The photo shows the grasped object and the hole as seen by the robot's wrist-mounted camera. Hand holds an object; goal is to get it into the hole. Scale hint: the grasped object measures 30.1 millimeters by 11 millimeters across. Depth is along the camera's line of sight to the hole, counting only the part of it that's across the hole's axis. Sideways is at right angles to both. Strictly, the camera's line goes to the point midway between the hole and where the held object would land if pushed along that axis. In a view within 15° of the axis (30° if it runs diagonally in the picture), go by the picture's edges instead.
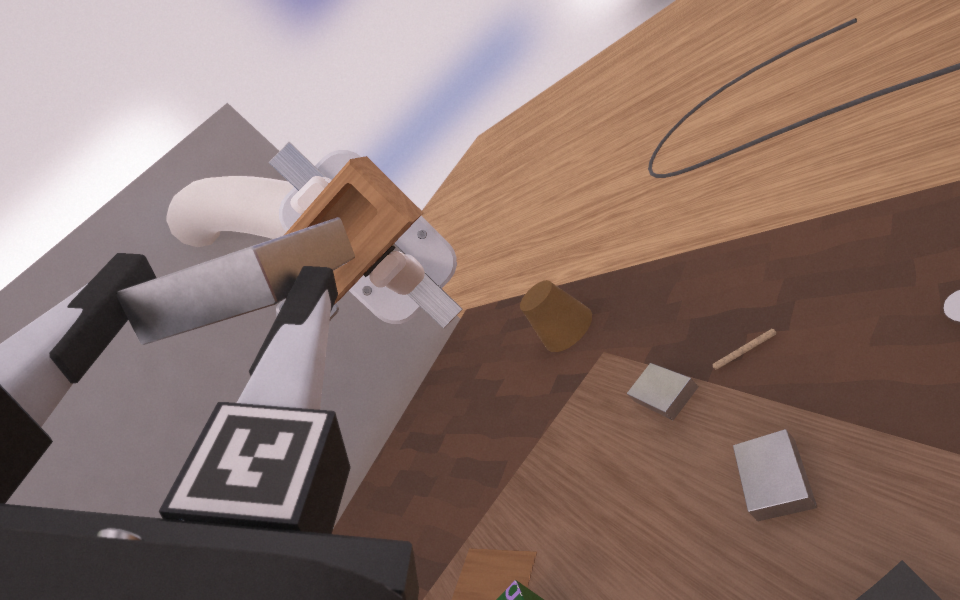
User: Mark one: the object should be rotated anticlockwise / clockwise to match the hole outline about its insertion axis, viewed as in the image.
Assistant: anticlockwise
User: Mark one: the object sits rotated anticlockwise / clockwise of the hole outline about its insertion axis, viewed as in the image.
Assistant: clockwise
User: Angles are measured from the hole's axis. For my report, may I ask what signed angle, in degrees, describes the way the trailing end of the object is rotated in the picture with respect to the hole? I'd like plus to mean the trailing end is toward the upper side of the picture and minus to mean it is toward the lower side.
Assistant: +3°
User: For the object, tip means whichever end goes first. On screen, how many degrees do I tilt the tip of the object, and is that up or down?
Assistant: 3°, up
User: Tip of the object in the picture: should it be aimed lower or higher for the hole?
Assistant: higher
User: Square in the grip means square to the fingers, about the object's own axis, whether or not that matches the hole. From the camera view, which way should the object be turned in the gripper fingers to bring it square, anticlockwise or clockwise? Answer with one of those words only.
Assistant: clockwise
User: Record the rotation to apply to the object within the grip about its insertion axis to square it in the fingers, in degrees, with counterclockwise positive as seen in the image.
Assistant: -21°
